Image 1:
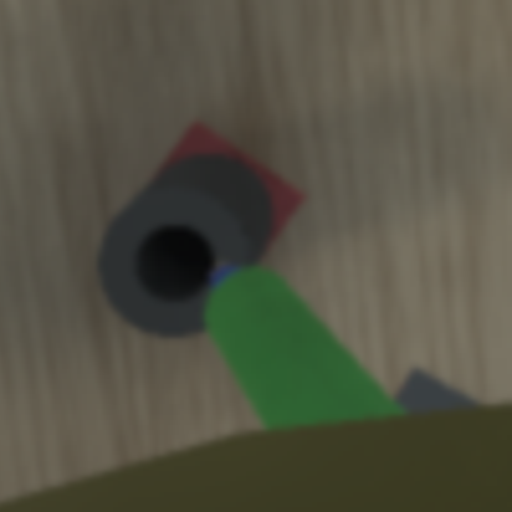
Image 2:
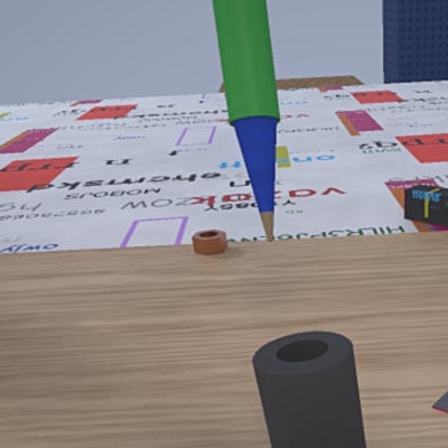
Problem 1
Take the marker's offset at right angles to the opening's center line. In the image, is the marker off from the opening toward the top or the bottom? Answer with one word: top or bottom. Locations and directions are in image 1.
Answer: top
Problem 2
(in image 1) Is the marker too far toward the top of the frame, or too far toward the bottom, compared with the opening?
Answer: Too far toward the top
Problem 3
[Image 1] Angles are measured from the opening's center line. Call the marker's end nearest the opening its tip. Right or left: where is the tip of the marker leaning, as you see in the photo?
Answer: left
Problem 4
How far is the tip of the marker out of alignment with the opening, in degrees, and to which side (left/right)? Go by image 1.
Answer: 17 degrees, left
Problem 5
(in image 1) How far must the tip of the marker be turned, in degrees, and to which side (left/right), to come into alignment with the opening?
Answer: 17 degrees, right
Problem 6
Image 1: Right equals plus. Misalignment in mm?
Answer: 10.3 mm
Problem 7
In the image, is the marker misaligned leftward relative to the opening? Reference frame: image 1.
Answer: No
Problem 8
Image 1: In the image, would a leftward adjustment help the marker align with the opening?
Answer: Yes
